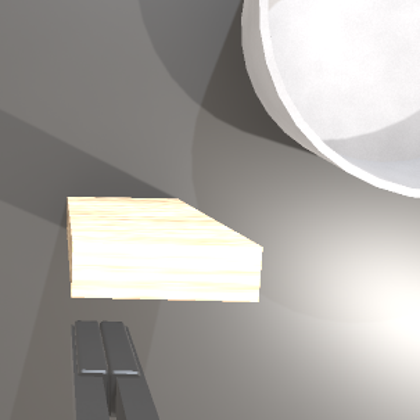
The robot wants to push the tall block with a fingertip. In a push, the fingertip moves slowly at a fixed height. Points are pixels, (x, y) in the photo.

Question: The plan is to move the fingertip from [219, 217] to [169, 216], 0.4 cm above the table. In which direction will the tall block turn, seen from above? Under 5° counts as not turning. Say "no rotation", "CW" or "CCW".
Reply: no rotation
